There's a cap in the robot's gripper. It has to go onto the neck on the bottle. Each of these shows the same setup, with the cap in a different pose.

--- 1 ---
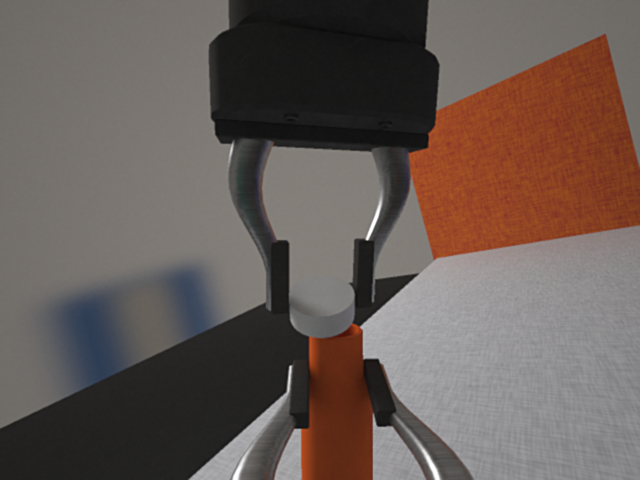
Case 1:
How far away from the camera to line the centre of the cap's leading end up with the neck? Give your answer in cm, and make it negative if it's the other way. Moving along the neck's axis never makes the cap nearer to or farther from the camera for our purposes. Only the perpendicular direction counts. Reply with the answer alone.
0.12

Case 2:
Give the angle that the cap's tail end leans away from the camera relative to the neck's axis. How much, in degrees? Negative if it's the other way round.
-26
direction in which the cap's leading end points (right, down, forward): [0.05, 0.89, 0.46]

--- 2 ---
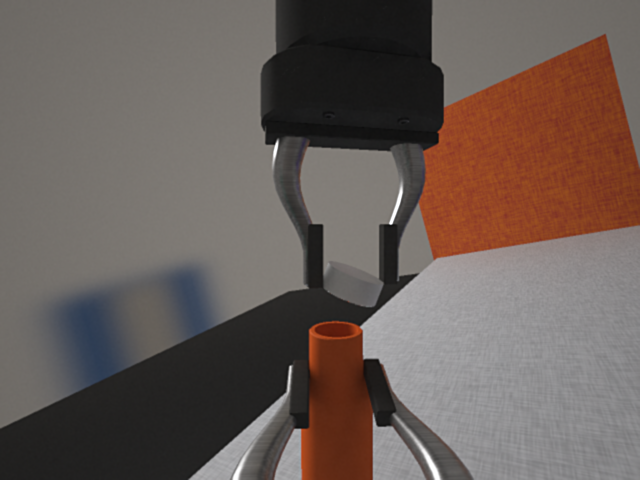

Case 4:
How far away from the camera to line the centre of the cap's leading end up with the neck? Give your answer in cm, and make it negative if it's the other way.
-1.36

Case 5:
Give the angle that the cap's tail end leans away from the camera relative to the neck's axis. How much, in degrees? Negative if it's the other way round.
-3
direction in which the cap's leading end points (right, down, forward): [-0.35, 0.93, 0.10]

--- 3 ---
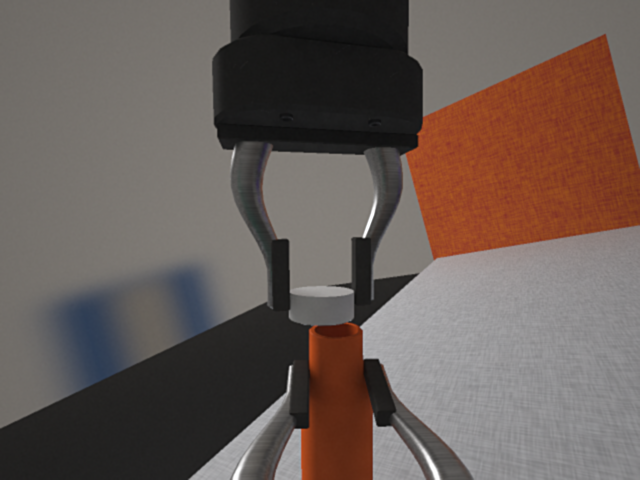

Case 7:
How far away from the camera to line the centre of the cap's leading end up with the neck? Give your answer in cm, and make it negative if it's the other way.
0.27

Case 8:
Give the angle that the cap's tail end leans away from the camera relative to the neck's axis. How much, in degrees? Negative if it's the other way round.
2
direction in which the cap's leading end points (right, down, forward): [0.00, 1.00, -0.01]

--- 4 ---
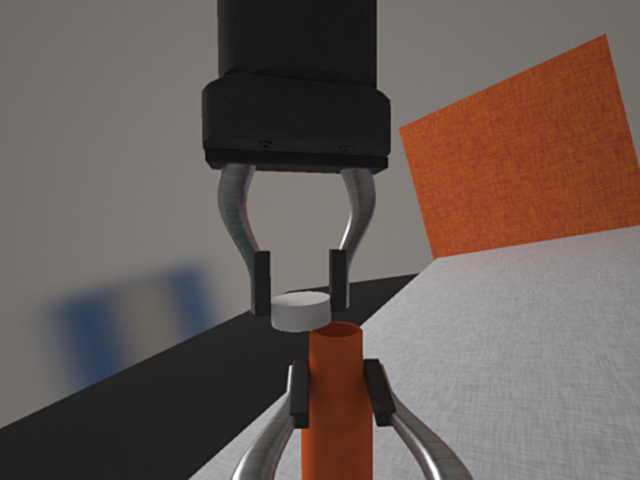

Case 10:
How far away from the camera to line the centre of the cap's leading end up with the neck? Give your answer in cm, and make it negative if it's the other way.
-0.98

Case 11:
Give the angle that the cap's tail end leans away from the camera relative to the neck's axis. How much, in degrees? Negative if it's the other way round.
-1
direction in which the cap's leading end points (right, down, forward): [0.06, 1.00, 0.04]

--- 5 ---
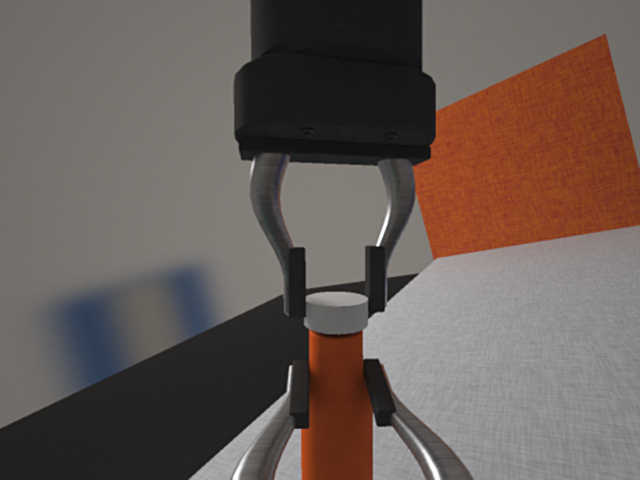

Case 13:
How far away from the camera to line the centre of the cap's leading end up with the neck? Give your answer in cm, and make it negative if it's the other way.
0.00

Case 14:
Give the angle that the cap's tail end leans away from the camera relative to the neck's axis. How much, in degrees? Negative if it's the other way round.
0
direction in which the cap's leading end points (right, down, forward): [0.01, 1.00, 0.03]

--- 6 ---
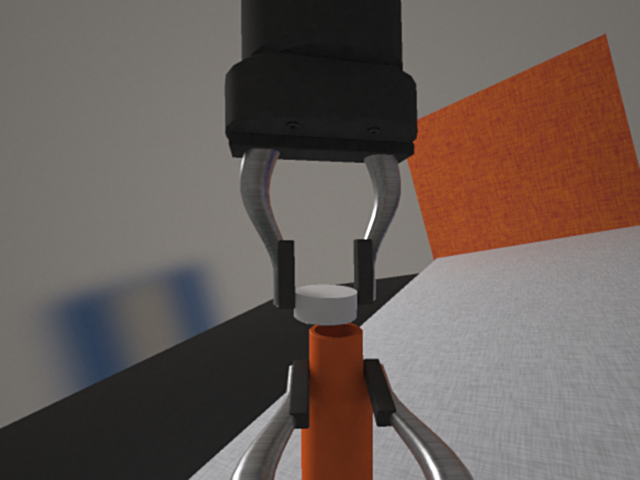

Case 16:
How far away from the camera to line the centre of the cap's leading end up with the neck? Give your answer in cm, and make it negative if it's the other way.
-0.19

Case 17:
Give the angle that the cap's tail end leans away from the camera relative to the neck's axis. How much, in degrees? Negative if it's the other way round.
-1
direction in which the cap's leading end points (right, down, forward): [-0.01, 1.00, 0.04]

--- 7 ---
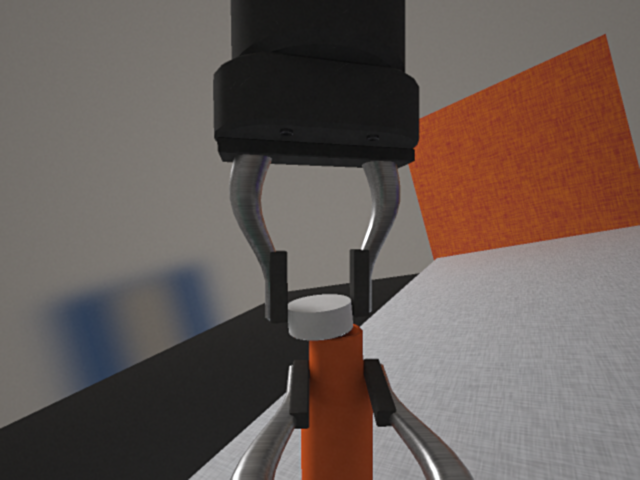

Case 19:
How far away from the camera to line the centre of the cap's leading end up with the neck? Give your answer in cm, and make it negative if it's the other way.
0.23

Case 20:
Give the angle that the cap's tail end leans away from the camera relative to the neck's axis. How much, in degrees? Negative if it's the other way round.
-1
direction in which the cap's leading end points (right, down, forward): [0.10, 0.99, 0.05]

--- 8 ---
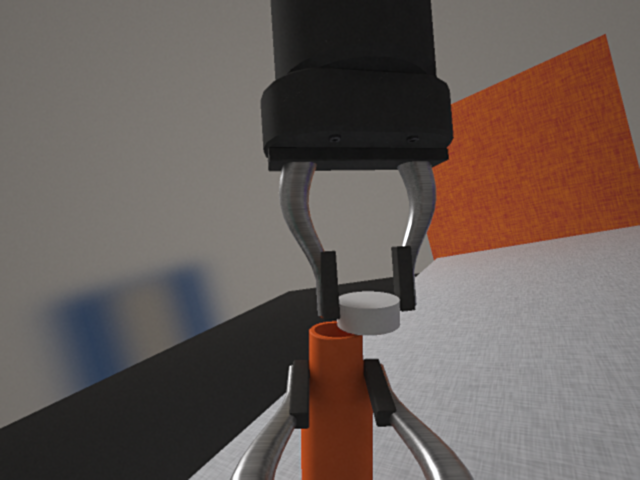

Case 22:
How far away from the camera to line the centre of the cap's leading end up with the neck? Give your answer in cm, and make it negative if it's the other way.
-0.44

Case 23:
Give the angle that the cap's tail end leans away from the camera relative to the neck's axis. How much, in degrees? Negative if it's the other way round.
-2
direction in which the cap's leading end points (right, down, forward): [0.05, 1.00, 0.07]
